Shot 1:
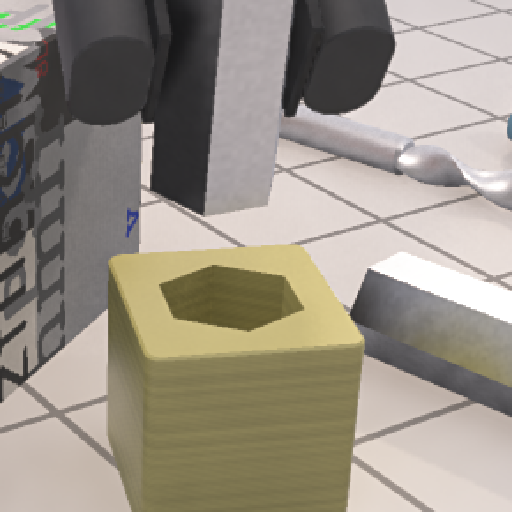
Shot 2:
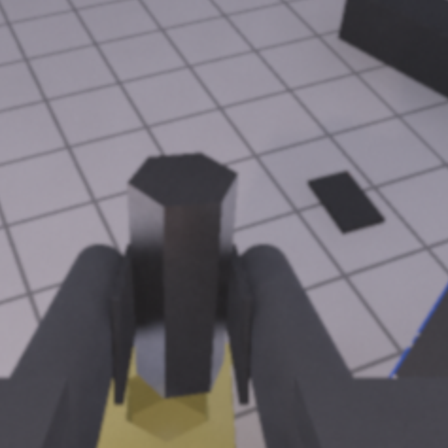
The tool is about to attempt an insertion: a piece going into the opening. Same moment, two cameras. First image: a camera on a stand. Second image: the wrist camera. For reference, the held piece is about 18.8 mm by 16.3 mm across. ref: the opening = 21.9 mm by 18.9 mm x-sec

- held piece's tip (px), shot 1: (212, 179)
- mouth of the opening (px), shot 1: (230, 296)
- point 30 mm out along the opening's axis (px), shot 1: (241, 95)
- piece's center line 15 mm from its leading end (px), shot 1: (221, 83)
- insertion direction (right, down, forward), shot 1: [-0.01, 0.86, 0.51]
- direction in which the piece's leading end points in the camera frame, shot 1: [-0.03, 0.74, 0.67]
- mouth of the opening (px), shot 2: (167, 399)
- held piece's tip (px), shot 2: (180, 366)
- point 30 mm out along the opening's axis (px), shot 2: (165, 324)
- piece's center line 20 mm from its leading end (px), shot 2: (181, 294)
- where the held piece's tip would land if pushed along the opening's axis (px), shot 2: (180, 406)
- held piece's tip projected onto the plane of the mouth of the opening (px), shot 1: (207, 292)

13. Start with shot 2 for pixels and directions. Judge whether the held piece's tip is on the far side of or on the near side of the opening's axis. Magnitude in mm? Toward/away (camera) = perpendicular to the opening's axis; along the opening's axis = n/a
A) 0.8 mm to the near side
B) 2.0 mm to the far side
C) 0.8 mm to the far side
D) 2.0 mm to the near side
D

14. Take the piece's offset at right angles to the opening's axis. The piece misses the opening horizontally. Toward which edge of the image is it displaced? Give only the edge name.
right

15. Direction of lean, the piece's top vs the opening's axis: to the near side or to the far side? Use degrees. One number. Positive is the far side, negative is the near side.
+11

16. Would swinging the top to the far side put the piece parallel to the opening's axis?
no

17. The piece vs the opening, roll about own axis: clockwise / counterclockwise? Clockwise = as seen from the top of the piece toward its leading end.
clockwise

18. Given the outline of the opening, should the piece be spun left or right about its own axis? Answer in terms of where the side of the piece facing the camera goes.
right
